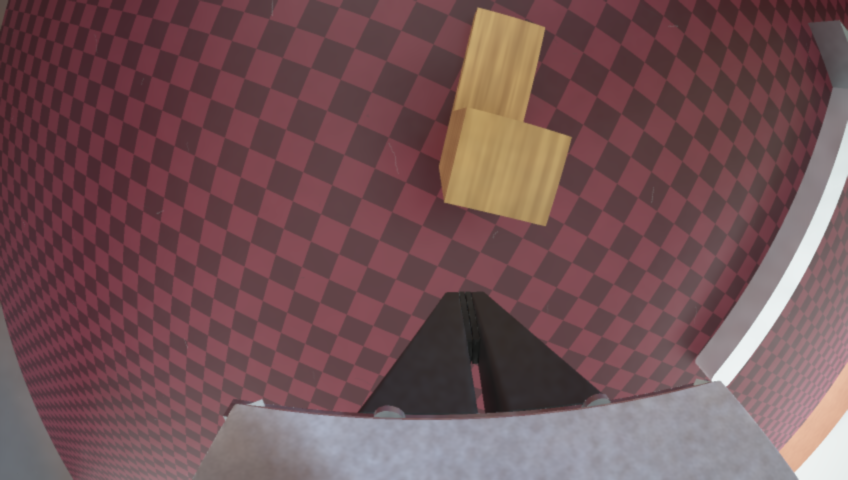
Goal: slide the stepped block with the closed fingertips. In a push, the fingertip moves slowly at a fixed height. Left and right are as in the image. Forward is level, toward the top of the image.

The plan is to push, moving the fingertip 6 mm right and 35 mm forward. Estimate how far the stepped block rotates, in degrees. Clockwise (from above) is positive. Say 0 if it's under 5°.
0

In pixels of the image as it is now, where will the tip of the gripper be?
(491, 196)

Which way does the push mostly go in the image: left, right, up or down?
up

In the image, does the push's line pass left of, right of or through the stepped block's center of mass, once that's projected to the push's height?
Through it
